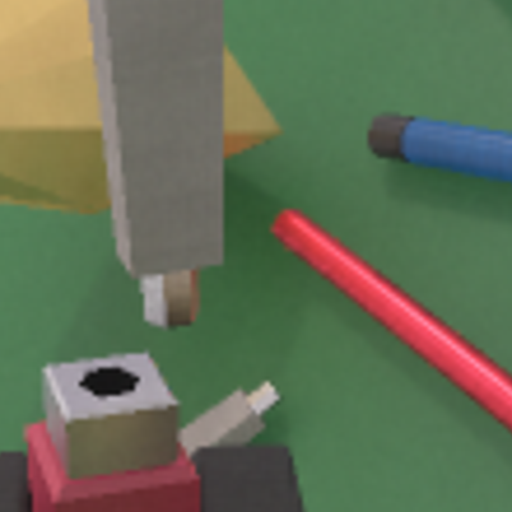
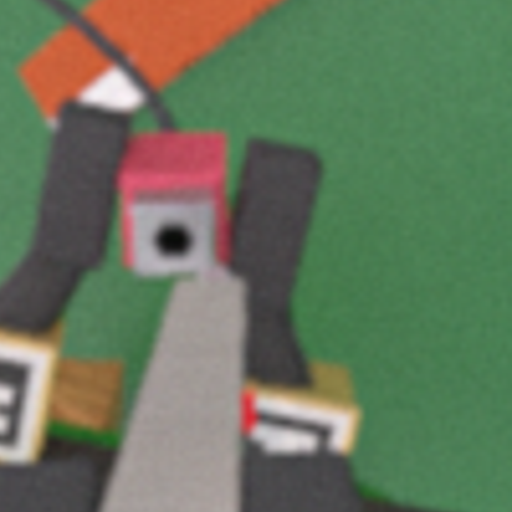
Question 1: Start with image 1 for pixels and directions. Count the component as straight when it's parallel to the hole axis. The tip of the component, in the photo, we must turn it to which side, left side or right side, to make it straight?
left

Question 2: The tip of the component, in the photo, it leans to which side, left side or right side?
right

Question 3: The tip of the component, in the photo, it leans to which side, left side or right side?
right

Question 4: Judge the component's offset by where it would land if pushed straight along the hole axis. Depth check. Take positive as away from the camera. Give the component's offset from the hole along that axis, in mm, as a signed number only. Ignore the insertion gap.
-1

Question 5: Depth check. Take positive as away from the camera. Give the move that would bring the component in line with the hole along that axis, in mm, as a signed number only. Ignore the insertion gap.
+1

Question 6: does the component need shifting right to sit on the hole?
no

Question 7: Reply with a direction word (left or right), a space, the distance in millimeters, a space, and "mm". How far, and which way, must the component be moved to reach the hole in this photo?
left 5 mm
